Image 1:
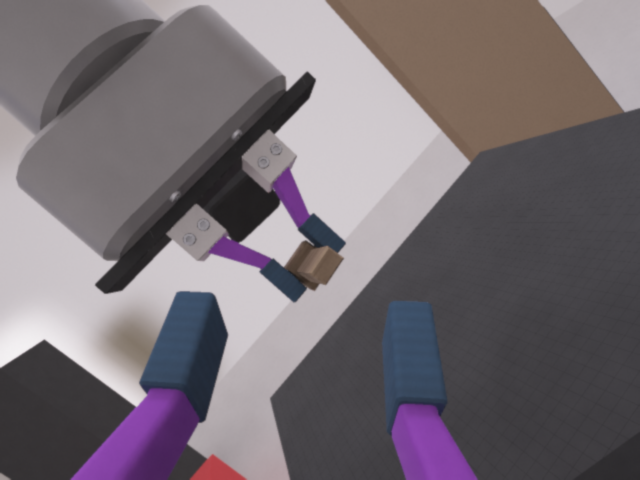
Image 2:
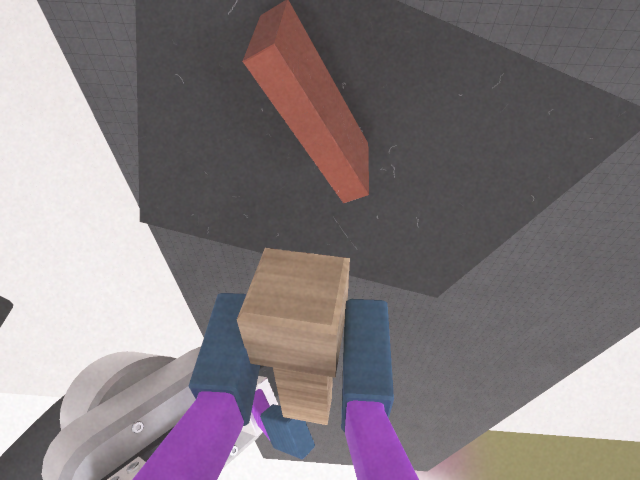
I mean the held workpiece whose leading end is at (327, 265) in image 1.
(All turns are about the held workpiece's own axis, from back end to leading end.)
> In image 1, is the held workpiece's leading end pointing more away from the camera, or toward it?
toward
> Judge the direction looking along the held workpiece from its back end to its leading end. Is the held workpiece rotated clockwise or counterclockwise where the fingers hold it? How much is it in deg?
clockwise, 6.5°
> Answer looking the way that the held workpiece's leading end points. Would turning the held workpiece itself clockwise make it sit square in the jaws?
no
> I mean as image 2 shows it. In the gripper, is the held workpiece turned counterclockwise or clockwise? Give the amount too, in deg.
clockwise, 6.5°
